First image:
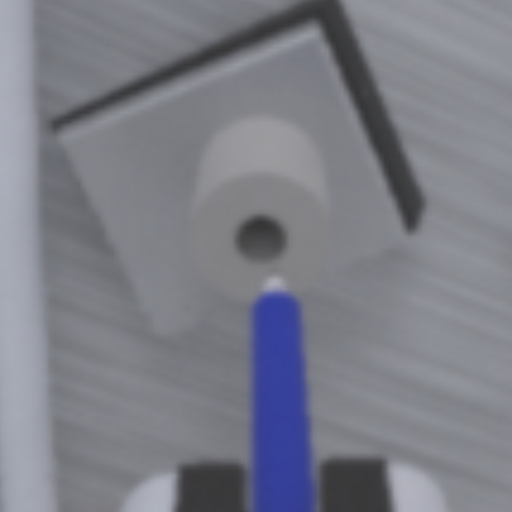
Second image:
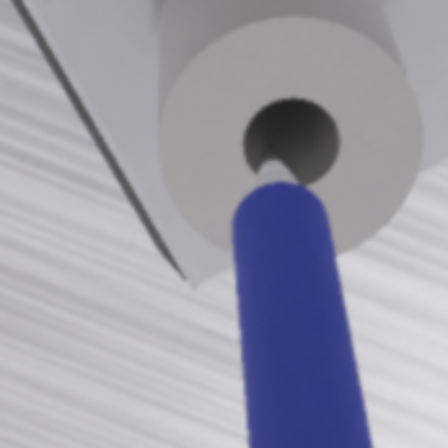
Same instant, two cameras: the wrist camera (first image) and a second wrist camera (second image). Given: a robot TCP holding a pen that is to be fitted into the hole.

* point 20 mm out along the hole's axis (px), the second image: [310, 248]
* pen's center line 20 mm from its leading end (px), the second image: [286, 268]
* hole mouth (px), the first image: [261, 239]
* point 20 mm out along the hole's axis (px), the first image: [261, 296]
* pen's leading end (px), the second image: [270, 156]
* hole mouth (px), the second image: [291, 143]
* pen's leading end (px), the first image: [274, 272]
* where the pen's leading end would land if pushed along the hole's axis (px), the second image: [265, 121]
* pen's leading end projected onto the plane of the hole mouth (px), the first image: [274, 252]

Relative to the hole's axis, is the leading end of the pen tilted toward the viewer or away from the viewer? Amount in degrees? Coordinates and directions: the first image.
0°

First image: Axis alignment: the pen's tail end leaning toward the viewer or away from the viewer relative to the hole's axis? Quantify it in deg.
0°
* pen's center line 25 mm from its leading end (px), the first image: [277, 353]

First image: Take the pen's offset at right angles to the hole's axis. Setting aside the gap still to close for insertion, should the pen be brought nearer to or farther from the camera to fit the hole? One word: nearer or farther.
nearer
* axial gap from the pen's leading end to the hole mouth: 7.5 mm

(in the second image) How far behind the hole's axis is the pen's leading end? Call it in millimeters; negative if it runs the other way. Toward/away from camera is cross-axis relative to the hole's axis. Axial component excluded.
-2.3

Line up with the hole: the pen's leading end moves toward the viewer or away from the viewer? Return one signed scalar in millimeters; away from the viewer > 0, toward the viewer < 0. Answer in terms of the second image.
2.3
